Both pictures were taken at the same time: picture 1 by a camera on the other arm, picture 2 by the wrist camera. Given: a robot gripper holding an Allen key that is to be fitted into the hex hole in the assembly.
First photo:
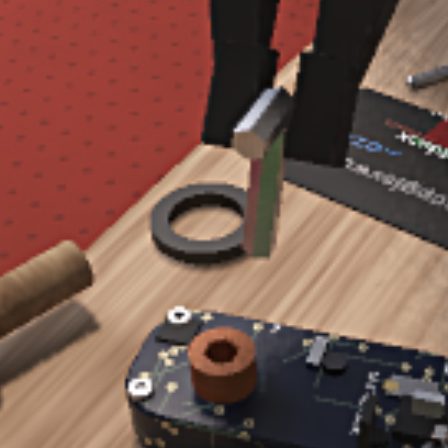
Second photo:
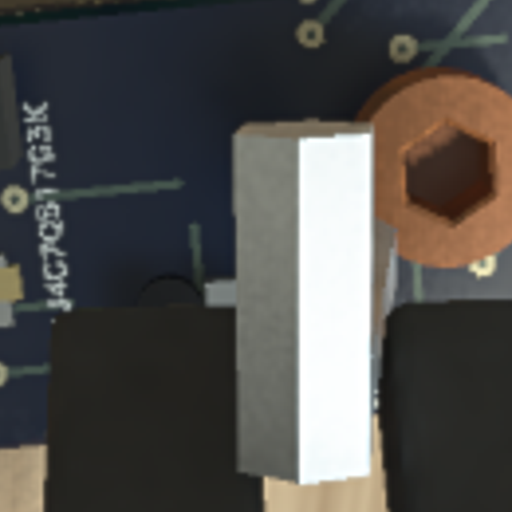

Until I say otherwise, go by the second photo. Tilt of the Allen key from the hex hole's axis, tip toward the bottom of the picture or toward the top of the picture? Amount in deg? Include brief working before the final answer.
Tip at (349, 254)
30 mm back along its center line: (306, 388)
If it were straight, that would be at (397, 383)
The difference has a component of 6.9 px toward the bottom of the picture
At about 23.55 px/mm, that's 6.9 / 23.55 = 0.3 mm
Its tail end leans asin(0.3 / 30) = 1° that way, so its tip points toward the top of the picture
Answer: Up, 1°

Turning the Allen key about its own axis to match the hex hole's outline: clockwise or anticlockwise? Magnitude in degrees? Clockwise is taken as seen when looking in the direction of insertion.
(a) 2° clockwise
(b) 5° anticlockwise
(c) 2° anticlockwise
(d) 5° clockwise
b

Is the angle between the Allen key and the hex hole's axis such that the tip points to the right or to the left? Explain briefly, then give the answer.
Tip at (349, 254)
30 mm back along its center line: (306, 388)
If it were straight, that would be at (397, 383)
The difference has a component of 90.3 px to the left
At about 24.27 px/mm, that's 90.3 / 24.27 = 3.7 mm
Its tail end leans asin(3.7 / 30) = 7° that way, so its tip points to the right
Answer: Right

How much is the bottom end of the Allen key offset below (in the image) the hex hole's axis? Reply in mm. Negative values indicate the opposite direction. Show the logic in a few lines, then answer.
Tip at (349, 254), hex hole at (448, 173)
Gap along the axis ≈ 28.3 mm
Pushed straight in, it lands at (323, 184)
Its miss has a component of 11.4 px toward the bottom of the picture
Scale that way ≈ 14.15 px/mm
Offset = 11.4 / 14.15 = 0.8 mm
Answer: 0.8

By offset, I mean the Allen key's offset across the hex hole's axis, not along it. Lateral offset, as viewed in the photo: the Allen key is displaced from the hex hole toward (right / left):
Left
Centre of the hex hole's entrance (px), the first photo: (221, 351)
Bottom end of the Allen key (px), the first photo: (258, 249)
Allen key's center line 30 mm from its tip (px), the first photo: (273, 112)
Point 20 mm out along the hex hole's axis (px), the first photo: (215, 275)
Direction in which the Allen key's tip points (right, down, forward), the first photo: [-0.07, 0.74, 0.66]
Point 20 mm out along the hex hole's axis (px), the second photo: (487, 217)
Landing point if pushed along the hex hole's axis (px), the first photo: (264, 359)

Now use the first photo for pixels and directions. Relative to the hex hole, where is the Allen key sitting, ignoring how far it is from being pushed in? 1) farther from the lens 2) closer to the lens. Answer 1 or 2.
2

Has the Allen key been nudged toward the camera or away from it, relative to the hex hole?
Toward it
